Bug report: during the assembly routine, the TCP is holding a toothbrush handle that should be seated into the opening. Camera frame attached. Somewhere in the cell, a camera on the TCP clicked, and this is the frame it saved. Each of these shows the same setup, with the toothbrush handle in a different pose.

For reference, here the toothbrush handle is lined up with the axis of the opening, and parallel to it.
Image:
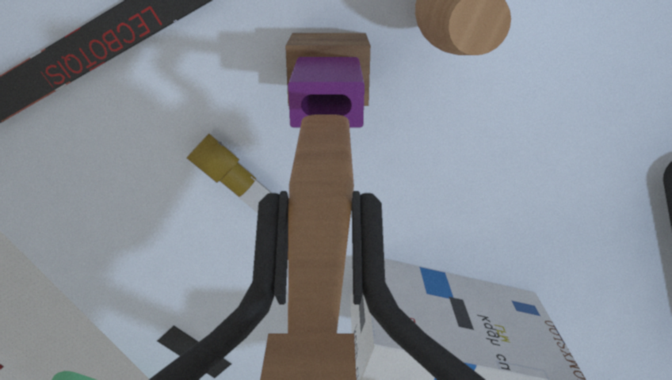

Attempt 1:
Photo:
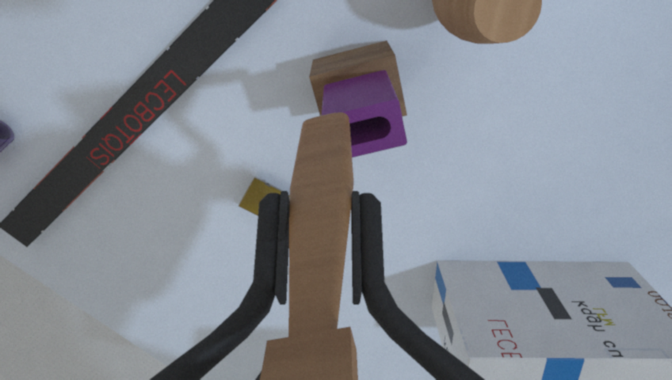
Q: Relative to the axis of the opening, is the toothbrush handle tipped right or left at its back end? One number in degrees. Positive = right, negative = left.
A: 0
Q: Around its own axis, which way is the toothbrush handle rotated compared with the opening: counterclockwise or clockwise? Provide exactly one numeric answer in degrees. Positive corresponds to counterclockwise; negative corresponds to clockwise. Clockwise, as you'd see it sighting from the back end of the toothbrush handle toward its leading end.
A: -2
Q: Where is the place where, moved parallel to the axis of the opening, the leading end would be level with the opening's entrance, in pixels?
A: (326, 115)

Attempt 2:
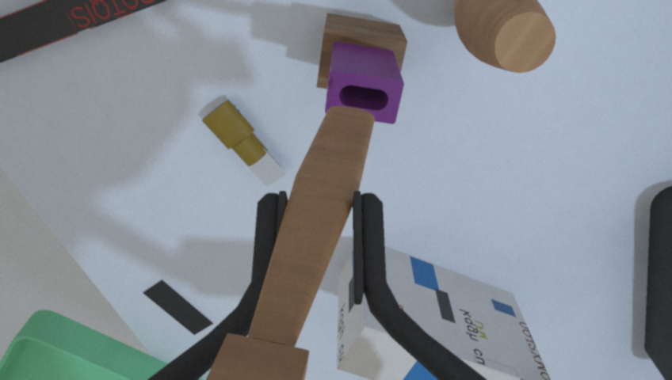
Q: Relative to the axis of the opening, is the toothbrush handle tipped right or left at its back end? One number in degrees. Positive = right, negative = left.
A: -7
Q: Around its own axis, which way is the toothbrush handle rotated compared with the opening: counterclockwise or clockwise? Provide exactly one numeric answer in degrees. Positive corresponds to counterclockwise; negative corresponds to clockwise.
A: 1
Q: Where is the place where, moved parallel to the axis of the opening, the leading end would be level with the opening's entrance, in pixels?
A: (351, 90)

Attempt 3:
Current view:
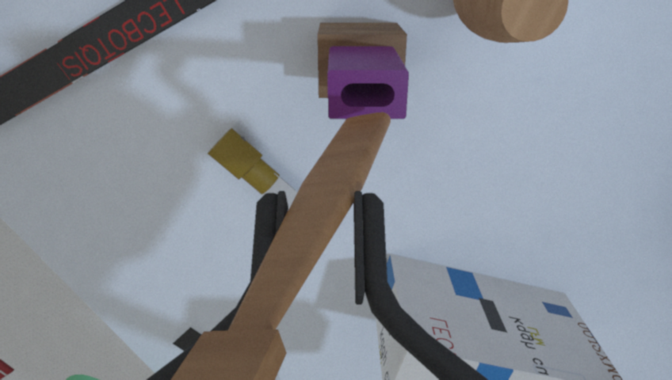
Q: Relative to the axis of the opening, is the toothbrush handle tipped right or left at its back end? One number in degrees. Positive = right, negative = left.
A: -13
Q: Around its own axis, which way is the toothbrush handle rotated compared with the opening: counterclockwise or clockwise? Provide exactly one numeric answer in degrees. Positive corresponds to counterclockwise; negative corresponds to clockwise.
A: 14
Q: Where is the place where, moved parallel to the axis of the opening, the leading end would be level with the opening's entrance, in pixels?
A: (367, 110)

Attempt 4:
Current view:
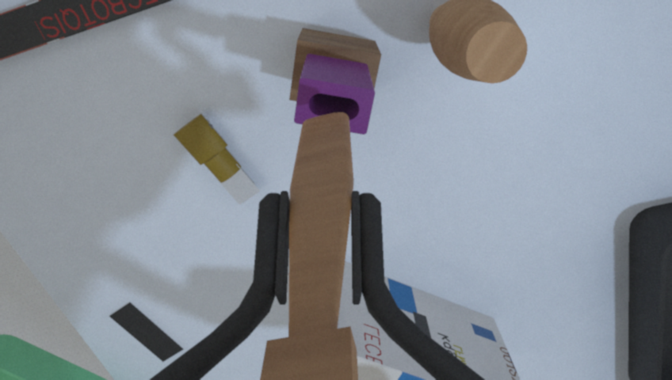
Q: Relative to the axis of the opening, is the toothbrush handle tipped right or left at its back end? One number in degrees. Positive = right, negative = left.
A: 0
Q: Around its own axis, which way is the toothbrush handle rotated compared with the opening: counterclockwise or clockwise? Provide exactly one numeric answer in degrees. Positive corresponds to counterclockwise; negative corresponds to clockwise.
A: 22
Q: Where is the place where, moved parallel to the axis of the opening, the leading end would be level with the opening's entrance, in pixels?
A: (326, 105)
